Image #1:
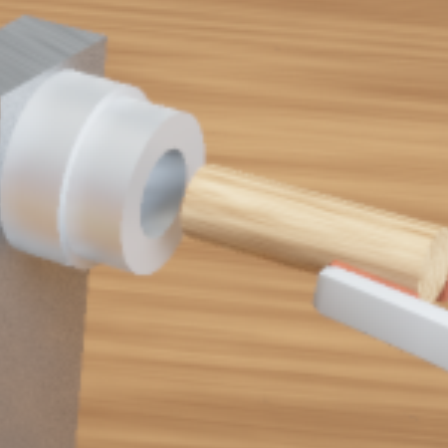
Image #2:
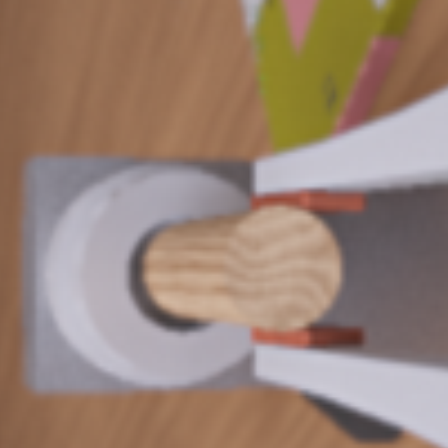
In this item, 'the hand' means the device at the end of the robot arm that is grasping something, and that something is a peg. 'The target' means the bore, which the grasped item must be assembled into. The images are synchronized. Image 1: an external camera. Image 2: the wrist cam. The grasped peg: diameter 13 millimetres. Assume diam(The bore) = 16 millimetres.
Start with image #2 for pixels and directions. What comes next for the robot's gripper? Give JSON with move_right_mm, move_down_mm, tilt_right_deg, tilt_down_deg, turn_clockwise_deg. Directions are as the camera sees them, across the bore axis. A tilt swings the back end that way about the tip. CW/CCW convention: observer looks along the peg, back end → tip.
{"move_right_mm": 0.2, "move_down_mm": 0.9, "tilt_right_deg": 0, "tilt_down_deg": 0, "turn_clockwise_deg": 0}
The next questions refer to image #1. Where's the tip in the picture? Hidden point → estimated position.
(199, 201)
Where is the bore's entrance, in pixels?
(163, 194)
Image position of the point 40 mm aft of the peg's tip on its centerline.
(425, 263)
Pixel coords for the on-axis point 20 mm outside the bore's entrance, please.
(271, 225)
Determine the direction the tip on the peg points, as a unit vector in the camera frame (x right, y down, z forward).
[-0.77, -0.25, 0.59]
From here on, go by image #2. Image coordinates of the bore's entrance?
(183, 275)
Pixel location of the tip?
(192, 268)
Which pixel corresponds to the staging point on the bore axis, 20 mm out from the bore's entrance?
(219, 276)
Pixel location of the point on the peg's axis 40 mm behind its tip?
(277, 268)
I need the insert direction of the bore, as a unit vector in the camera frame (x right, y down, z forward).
[-0.28, 0.00, 0.96]
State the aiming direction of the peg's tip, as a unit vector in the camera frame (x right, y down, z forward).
[-0.28, 0.00, 0.96]
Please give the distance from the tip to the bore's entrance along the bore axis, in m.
0.0063 m
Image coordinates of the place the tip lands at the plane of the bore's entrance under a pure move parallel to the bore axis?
(182, 268)
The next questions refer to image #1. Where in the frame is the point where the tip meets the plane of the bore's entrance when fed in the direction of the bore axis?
(166, 191)
